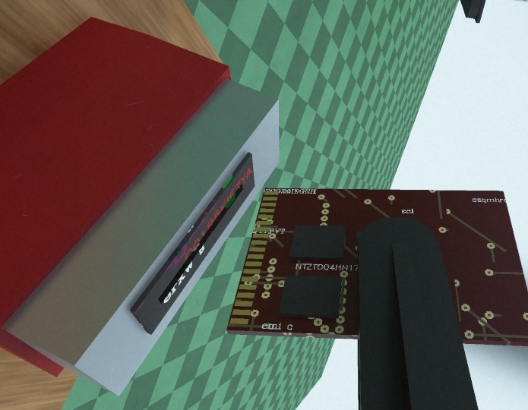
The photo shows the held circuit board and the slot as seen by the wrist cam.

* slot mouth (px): (204, 238)
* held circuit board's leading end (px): (248, 251)
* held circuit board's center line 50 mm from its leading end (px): (474, 257)
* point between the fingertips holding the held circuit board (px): (393, 239)
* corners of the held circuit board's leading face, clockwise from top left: (264, 188), (265, 192), (227, 333), (226, 329)
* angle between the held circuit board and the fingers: 86 degrees
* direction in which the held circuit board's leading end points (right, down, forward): [-1.00, -0.01, 0.09]
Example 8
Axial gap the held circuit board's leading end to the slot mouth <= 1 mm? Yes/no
no
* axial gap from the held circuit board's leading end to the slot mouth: 20.2 mm
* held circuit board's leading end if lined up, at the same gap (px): (268, 267)
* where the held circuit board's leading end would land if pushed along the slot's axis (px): (171, 216)
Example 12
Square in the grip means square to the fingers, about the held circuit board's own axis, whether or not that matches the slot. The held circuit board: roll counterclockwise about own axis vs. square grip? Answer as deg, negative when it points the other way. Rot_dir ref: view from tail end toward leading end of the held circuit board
3
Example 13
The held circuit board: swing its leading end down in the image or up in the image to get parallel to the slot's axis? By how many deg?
up, 22 degrees
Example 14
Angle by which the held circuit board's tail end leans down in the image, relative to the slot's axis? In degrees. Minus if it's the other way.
-22
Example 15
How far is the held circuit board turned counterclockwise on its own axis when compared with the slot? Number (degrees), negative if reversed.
-8
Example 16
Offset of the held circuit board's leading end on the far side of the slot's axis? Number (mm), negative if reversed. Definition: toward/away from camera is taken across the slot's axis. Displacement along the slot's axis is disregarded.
-24.4
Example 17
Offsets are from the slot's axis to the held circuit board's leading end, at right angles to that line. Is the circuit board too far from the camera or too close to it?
Too close to the camera, by 24.4 mm.
